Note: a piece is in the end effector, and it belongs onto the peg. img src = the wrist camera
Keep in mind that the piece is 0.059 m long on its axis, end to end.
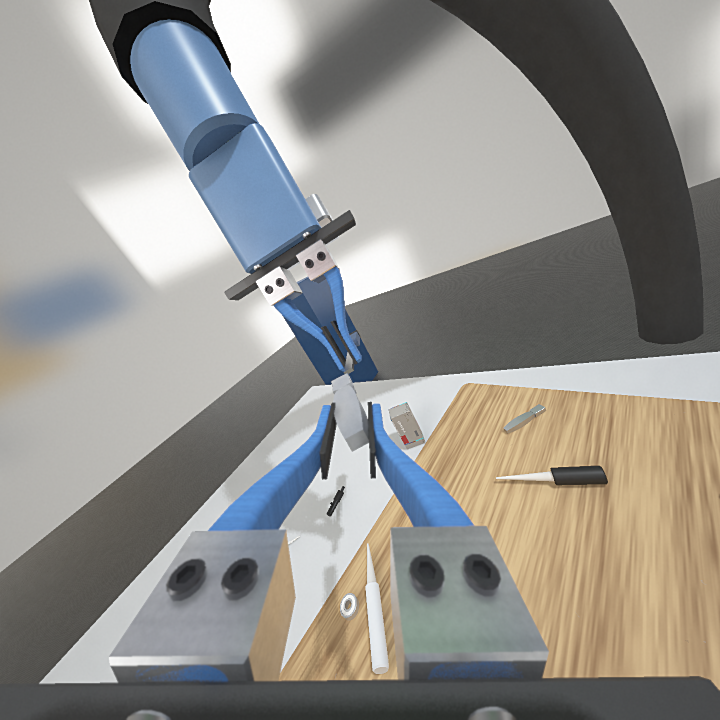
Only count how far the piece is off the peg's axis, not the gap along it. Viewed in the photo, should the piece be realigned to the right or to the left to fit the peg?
Right
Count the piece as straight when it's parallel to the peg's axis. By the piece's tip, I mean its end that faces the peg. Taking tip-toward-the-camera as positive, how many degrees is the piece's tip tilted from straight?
-6.5 degrees
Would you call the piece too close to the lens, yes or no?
No
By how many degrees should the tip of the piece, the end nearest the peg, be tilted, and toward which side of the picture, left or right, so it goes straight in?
8.0° to the right
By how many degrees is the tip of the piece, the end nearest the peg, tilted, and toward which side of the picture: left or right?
8.0° to the left
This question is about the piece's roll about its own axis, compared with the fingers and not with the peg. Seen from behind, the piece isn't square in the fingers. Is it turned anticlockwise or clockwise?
anticlockwise
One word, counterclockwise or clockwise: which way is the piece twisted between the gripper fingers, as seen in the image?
counterclockwise
